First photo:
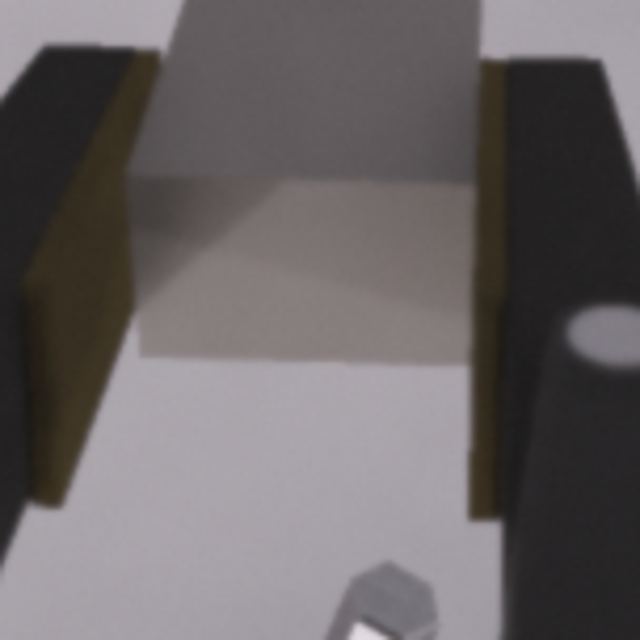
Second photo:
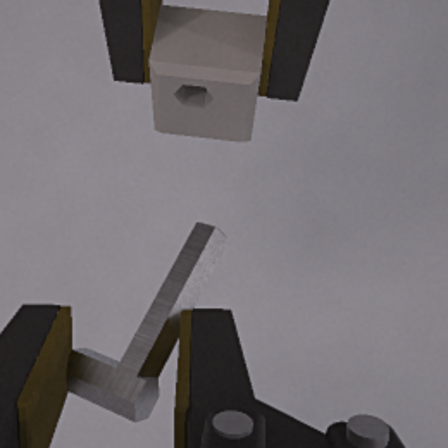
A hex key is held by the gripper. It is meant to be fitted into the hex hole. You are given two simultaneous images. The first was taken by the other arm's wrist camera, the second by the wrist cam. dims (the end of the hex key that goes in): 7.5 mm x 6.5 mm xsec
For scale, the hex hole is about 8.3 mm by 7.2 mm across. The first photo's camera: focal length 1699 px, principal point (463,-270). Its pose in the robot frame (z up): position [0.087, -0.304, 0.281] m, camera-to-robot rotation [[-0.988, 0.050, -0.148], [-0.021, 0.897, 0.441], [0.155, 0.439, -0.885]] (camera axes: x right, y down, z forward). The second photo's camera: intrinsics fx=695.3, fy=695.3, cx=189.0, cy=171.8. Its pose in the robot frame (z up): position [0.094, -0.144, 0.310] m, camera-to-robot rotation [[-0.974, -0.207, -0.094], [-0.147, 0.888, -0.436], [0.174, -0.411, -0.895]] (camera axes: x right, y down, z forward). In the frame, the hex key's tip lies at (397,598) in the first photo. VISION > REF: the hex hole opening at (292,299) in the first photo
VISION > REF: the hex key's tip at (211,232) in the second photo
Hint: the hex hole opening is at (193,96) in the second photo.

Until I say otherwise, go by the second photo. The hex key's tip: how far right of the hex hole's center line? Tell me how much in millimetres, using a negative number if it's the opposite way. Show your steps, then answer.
Tip at (211,232), hex hole at (193,96)
Gap along the axis ≈ 28.6 mm
Pushed straight in, it lands at (229,101)
Its miss has a component of 35.9 px right
Scale that way ≈ 5.06 px/mm
Offset = 35.9 / 5.06 = 7.1 mm
Answer: 7.1
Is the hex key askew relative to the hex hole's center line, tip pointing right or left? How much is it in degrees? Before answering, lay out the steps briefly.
Tip at (211,232)
30 mm back along its center line: (129,386)
If it were straight, that would be at (188,406)
The difference has a component of 60.7 px left
At about 6.37 px/mm, that's 60.7 / 6.37 = 9.5 mm
Its tail end leans asin(9.5 / 30) = 18° that way, so its tip points right
Answer: 18° right
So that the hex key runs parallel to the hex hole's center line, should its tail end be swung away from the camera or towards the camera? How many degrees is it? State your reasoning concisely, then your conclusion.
If it were straight, the hex key would be seen about 66° from end-on
It's seen about 66° from end-on
Its tail end leans 66 - 66 = 0°
Answer: 0°
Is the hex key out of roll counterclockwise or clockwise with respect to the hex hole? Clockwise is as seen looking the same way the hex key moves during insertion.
counterclockwise
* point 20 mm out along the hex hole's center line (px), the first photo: (300,514)
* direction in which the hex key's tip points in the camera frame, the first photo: [0.33, -0.88, -0.35]
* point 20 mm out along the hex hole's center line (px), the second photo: (179,184)
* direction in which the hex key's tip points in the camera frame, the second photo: [0.44, -0.77, 0.46]
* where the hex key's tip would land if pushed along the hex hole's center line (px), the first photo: (396,299)
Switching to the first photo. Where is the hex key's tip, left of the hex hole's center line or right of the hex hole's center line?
right
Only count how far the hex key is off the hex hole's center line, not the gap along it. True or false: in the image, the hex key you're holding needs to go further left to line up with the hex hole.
True
